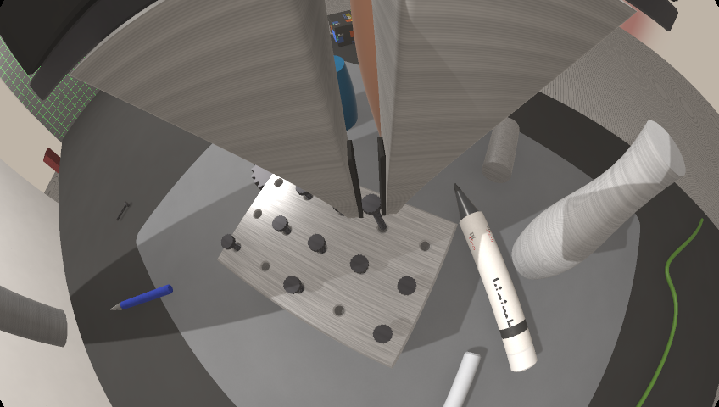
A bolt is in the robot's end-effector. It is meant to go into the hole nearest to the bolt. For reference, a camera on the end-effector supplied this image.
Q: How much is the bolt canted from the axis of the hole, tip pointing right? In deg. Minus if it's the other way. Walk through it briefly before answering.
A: Tip at (383, 227)
20 mm back along its center line: (373, 207)
If it were straight, that would be at (380, 206)
The difference has a component of 7.8 px left
At about 2.81 px/mm, that's 7.8 / 2.81 = 2.8 mm
Its upper end leans asin(2.8 / 20) = 8° that way, so its tip points right
=> 8
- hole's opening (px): (382, 227)
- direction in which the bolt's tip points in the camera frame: [0.26, 0.43, 0.86]
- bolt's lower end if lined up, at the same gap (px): (382, 226)
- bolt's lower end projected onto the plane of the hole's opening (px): (383, 228)
